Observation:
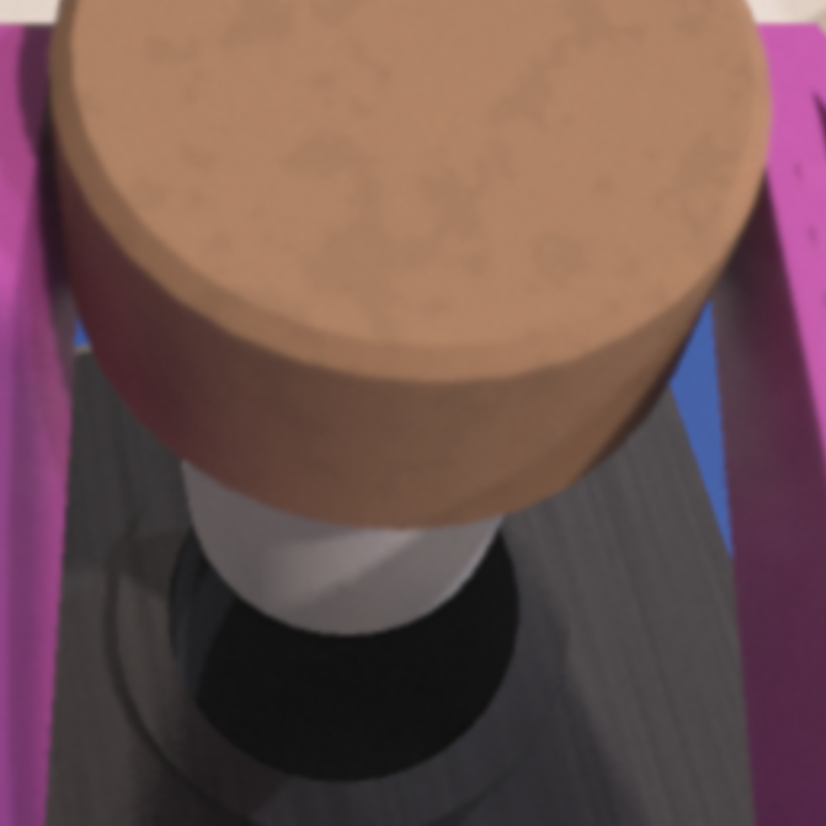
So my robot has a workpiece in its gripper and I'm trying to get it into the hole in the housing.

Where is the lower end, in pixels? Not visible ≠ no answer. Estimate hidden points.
(343, 482)

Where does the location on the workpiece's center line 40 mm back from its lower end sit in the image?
(404, 114)

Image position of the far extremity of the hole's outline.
(336, 438)

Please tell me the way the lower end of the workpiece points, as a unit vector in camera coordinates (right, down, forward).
[-0.07, 0.59, 0.80]

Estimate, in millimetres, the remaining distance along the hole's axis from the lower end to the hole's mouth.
9.9 mm

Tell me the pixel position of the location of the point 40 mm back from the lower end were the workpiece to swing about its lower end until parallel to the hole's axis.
(327, 119)

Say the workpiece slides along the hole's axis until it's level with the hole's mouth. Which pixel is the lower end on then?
(345, 543)

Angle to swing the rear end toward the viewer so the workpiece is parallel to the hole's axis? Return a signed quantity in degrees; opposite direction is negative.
0

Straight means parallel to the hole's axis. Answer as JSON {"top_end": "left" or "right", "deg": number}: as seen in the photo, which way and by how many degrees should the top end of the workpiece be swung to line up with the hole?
{"top_end": "left", "deg": 5}

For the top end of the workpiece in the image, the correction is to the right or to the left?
left

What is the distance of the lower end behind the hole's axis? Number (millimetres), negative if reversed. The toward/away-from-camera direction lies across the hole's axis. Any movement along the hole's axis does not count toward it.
3.9

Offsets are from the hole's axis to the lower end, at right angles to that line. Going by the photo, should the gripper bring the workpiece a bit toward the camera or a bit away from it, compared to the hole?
A bit toward the camera, 3.9 mm.
